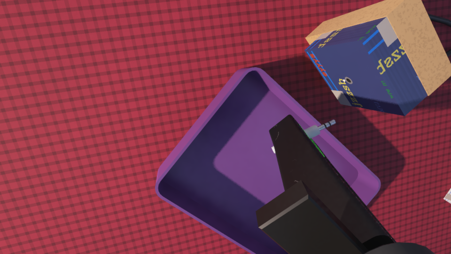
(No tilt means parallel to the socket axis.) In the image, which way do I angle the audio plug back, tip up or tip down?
Tip up
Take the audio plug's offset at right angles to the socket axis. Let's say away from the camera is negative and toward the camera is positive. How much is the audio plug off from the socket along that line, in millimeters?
+9.8 mm
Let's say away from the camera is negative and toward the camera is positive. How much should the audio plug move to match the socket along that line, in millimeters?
-9.8 mm
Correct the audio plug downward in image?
No
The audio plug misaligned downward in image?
Yes
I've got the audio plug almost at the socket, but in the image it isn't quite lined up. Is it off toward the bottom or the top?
bottom
